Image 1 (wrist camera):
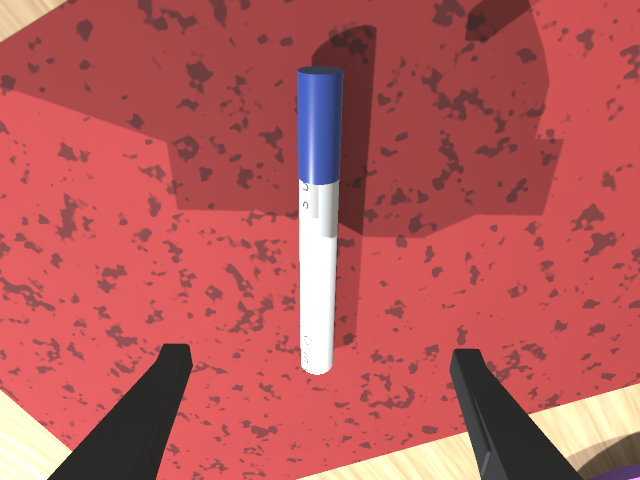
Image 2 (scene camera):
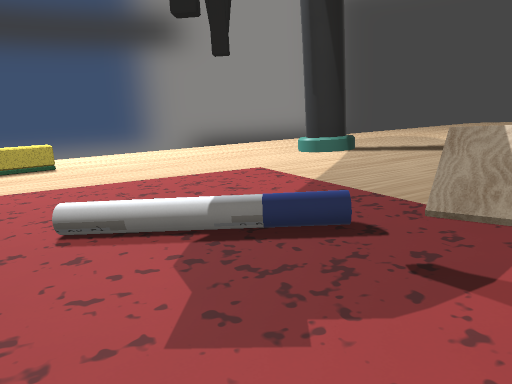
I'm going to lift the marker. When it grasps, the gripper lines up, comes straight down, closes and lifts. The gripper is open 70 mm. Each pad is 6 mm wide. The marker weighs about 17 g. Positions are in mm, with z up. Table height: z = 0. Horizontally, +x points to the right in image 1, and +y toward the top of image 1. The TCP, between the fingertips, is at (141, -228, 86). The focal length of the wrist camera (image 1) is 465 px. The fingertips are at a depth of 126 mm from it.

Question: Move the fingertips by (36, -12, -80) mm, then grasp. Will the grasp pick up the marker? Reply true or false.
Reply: false

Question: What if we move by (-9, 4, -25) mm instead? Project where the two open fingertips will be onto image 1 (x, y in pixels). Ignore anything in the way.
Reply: (181, 287) and (406, 291)

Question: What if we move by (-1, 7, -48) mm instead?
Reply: (219, 241) and (418, 244)

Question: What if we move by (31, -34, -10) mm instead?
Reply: (309, 410) and (525, 414)

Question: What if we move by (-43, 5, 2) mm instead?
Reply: (22, 344) and (289, 349)

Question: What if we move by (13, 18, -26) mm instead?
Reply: (248, 246) and (482, 250)

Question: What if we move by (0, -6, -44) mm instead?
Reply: (225, 277) and (420, 281)

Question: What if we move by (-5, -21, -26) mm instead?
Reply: (205, 347) and (410, 351)
